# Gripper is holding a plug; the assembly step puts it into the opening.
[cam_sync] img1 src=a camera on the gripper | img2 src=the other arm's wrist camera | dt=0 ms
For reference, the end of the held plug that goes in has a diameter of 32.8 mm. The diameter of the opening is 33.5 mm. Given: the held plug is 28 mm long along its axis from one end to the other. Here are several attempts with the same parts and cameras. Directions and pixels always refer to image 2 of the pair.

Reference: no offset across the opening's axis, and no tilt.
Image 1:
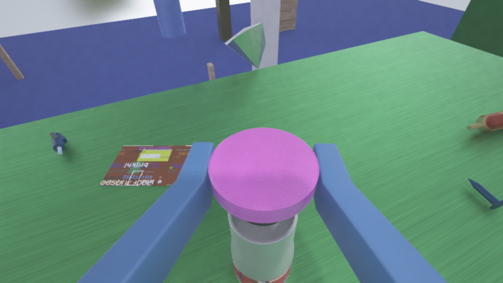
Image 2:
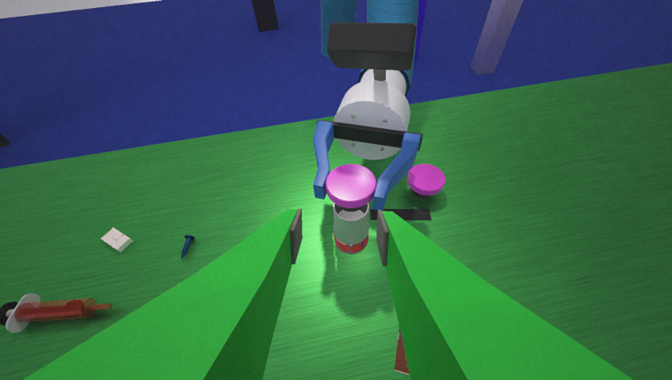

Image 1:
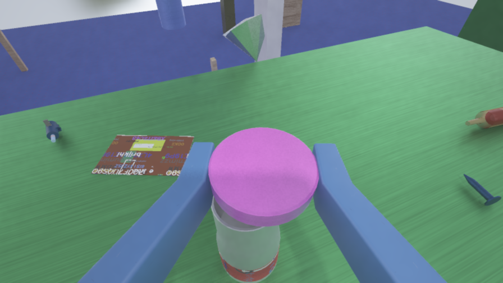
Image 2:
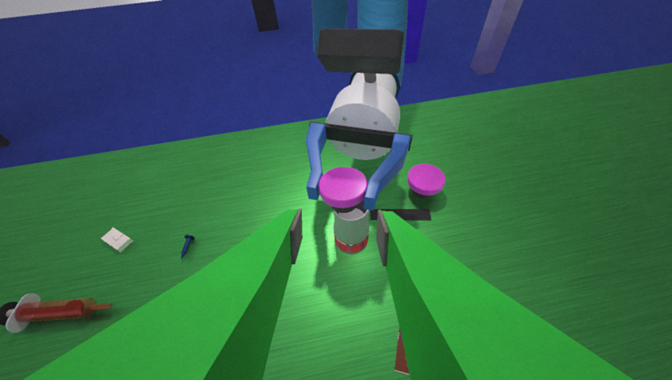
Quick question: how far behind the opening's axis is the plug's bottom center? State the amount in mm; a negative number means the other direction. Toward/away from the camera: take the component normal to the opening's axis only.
3.1

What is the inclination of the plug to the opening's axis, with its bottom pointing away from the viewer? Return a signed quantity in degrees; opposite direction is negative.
-4
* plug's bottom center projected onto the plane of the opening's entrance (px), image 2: (344, 203)

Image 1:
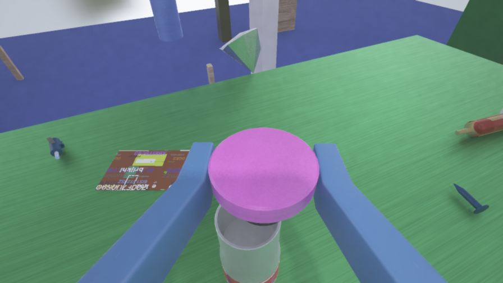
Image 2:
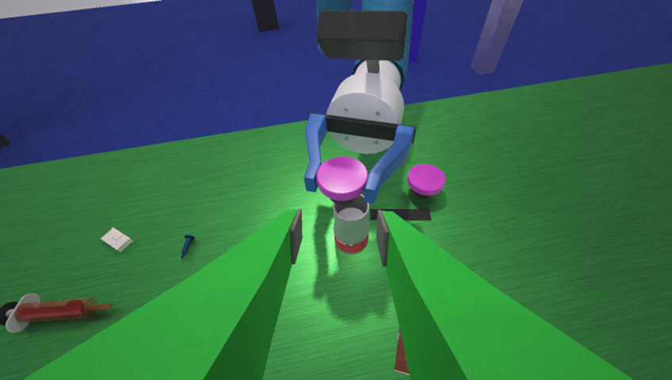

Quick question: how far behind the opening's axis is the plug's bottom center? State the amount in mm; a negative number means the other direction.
2.5

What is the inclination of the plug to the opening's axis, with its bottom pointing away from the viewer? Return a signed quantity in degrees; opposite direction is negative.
0
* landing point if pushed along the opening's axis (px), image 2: (343, 203)

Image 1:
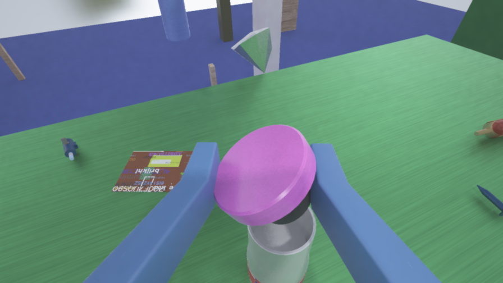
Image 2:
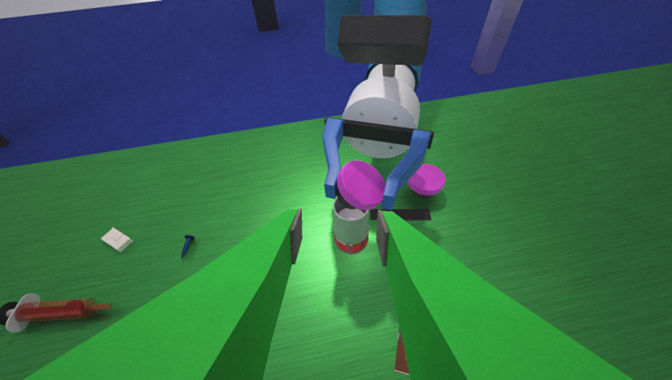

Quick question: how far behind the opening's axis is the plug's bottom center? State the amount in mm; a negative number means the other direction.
-1.9

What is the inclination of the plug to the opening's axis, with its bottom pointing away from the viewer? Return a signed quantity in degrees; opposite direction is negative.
7
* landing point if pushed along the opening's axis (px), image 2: (349, 206)
